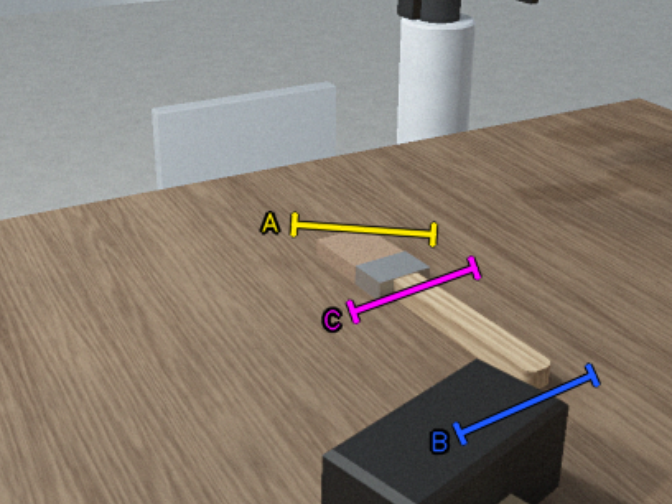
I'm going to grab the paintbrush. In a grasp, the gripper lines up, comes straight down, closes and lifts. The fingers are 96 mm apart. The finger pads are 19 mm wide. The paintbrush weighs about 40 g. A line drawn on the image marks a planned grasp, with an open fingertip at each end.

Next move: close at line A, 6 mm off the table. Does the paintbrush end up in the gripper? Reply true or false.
false
